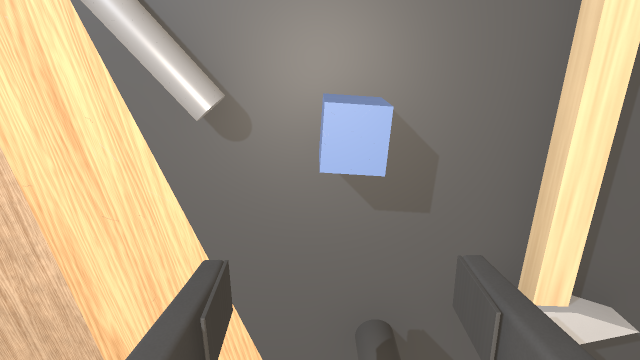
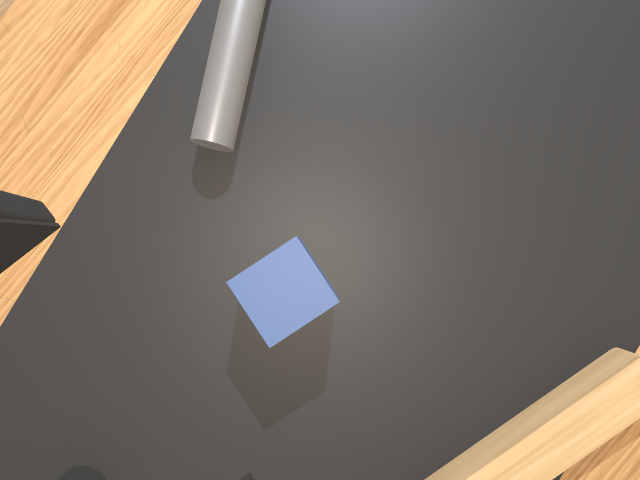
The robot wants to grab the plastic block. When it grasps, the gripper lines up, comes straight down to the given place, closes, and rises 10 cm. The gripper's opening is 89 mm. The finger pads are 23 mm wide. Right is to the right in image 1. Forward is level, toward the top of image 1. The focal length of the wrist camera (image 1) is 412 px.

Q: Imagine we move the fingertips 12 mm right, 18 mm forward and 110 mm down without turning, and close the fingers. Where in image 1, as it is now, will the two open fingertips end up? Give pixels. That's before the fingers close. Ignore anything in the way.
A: (281, 164) and (420, 162)

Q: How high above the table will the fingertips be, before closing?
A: 13 mm

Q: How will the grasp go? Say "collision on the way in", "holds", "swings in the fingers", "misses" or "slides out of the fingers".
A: holds
